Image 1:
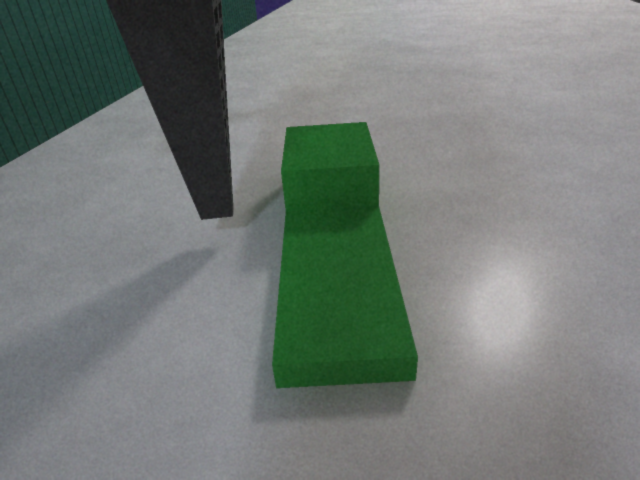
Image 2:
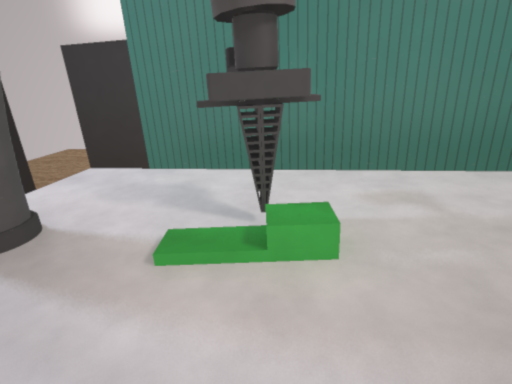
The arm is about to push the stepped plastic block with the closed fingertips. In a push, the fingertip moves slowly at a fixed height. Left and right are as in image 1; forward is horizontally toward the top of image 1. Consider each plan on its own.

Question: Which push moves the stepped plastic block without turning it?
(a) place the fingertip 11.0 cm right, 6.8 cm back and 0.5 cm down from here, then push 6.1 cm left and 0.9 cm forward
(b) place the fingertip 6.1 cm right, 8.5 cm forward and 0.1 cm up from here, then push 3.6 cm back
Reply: (b)

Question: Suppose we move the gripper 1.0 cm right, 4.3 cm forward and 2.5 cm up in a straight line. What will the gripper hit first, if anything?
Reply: Nothing

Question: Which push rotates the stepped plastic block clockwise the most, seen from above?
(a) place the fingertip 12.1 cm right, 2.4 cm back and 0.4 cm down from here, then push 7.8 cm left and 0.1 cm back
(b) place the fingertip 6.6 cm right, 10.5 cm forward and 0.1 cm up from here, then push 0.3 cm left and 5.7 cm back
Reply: (a)

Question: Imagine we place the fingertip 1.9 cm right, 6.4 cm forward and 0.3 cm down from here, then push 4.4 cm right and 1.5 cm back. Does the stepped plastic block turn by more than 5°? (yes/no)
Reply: yes

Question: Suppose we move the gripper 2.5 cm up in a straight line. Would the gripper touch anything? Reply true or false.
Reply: false

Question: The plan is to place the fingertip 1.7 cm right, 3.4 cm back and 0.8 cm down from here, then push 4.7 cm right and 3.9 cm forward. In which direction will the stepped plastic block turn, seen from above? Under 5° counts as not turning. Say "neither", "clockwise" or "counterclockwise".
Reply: counterclockwise
